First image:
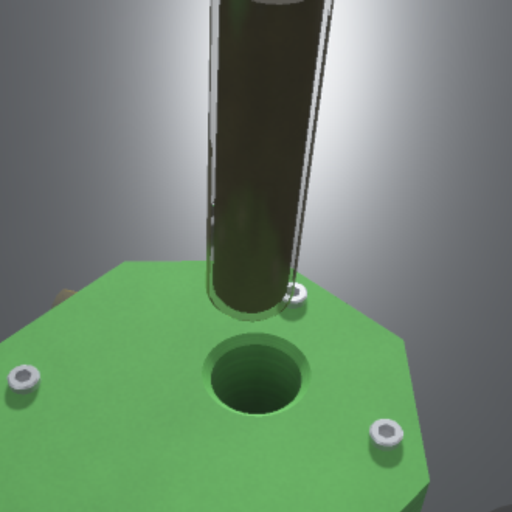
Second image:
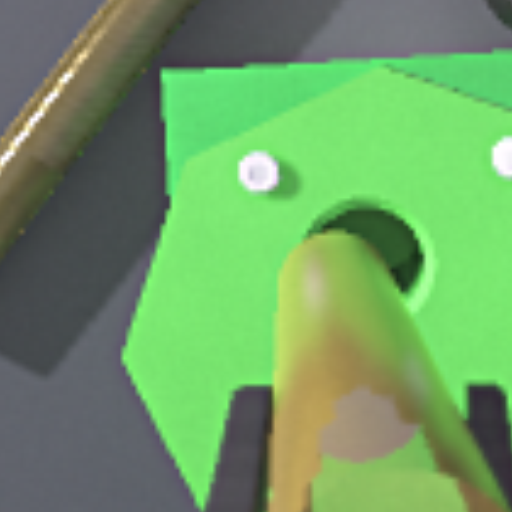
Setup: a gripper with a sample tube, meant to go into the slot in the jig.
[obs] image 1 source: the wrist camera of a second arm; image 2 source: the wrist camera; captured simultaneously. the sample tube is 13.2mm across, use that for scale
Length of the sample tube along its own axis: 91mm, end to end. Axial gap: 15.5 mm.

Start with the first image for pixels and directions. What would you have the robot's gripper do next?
Swing the sample tube's rear end 2 degrees to the left and 5 degrees further from the camera, pivoting on its leading end. Shift the sample tube 1 mm to the right and 3 mm nearer to the camera. Then guide it straight in.
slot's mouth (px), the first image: (256, 372)
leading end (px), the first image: (249, 290)
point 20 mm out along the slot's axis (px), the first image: (259, 283)
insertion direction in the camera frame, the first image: [0.00, 0.64, 0.77]
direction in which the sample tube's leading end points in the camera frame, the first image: [-0.03, 0.57, 0.82]
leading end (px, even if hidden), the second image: (334, 286)
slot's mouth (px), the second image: (367, 264)
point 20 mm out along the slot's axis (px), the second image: (361, 292)
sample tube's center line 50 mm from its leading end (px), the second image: (357, 392)
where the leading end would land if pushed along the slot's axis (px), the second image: (341, 266)
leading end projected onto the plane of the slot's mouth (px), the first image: (248, 358)
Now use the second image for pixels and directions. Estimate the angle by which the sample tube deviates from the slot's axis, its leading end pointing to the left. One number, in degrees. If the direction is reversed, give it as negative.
+5
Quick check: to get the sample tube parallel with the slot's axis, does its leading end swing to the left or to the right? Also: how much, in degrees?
right, 5 degrees
